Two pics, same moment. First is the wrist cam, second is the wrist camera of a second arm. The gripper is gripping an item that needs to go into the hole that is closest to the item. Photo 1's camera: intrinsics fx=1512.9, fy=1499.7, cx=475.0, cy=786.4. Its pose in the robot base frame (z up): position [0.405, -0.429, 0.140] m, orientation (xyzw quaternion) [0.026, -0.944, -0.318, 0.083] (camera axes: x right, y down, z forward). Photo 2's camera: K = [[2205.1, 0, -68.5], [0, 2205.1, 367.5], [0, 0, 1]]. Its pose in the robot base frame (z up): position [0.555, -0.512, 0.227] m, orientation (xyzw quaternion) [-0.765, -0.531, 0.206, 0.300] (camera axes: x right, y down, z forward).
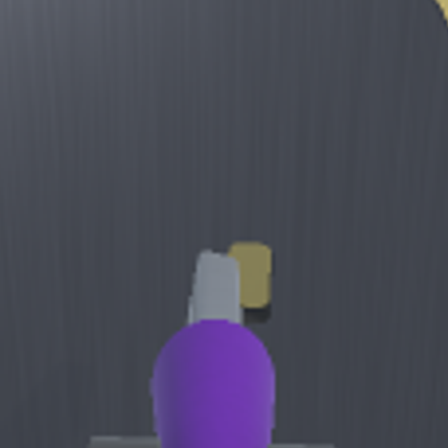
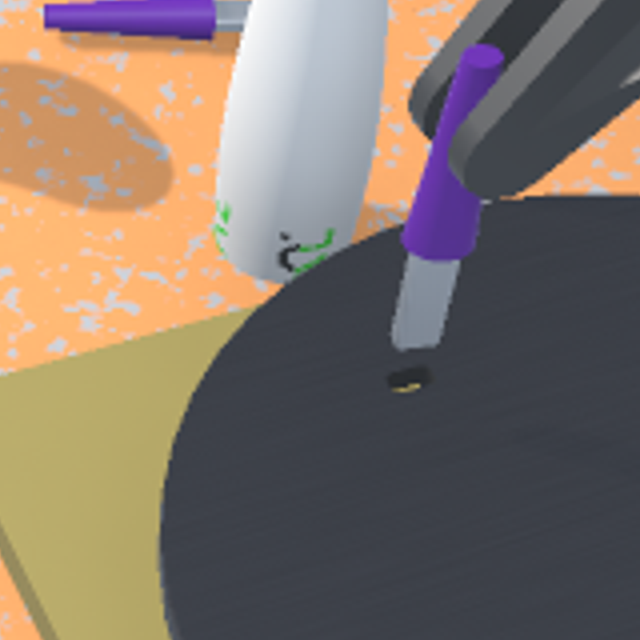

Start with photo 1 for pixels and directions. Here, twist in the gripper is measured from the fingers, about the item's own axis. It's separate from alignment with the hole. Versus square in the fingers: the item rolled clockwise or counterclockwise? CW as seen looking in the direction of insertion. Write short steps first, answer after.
Across its tip, its midline runs from [192, 288] to [232, 297]
Square in the fingers, that would run from [192, 291] to [232, 293]
So it's rolled about 10° clockwise
Final answer: Clockwise

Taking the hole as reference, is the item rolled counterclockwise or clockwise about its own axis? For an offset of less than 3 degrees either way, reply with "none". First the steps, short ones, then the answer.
Across its tip, its midline runs from [192, 288] to [232, 297]
Matched to the hole, that would run from [192, 291] to [232, 293]
So it's rolled about 10° clockwise
Final answer: Clockwise

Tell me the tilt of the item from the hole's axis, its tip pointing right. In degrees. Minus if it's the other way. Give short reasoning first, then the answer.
Tip at [212, 292]
20 mm back along its center line: [214, 408]
If it were straight, that would be at [214, 408]
The difference has a component of 0.0 px left
At about 17.14 px/mm, that's 0.0 / 17.14 = 0.0 mm
Its tail end leans asin(0.0 / 20) = 0° that way
Final answer: 0

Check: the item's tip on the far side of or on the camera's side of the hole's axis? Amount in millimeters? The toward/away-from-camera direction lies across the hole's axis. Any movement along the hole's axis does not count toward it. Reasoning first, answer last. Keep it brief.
Photo 1: tip at [212, 292], hole at [250, 284]
Photo 2: tip at [414, 339], hole at [410, 378]
Let g be the gap along the axis, d the offset away from photo 1's camera, and s the offset to the right in photo 1
s ≈ -2.7 mm
In photo 1 it looks 0.5 mm out along the axis: 0.32 g + 0.95 d + 0.03 s = 0.5
In photo 2 it looks 4.7 mm out along the axis: 0.69 g + 0.48 d + 0.54 s = 4.7
Solving: g = 11.1 mm, d = -3.1 mm
Final answer: 3.1 mm to the camera's side

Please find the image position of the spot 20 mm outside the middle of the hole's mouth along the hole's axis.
[257, 386]

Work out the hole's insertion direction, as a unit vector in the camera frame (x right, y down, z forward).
[-0.14, -0.61, 0.78]

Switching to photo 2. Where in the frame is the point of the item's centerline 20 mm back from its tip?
[443, 218]

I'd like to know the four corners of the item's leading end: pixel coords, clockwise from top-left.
[388, 334], [433, 328], [441, 344], [396, 350]

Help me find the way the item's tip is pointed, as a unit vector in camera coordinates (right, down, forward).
[0.00, 0.68, 0.74]

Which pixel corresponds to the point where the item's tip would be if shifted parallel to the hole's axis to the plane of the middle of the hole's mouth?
[400, 401]

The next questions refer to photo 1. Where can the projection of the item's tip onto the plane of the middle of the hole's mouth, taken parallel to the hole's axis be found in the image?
[211, 241]

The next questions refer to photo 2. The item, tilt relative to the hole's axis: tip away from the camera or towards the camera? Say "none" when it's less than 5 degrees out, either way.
none

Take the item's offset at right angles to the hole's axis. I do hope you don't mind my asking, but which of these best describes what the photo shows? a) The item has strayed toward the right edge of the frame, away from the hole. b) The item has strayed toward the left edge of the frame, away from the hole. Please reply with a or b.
b
